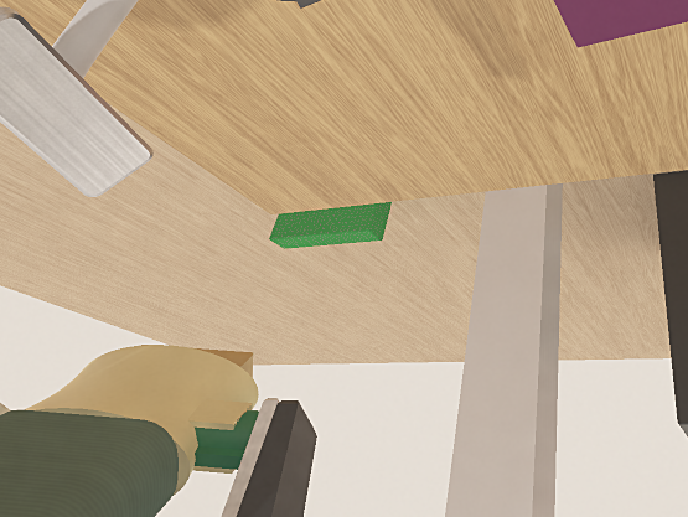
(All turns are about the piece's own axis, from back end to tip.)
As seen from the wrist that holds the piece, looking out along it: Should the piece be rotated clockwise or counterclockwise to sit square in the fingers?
Counterclockwise
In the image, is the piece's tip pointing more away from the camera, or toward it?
Away
